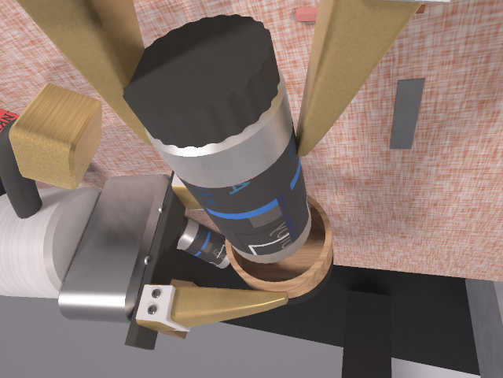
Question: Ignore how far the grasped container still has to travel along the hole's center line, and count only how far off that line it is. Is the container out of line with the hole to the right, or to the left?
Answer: left
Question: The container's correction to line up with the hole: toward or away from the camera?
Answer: Toward
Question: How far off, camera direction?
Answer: 2 mm too far from the camera.
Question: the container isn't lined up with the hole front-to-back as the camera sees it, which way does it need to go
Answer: forward, toward the camera
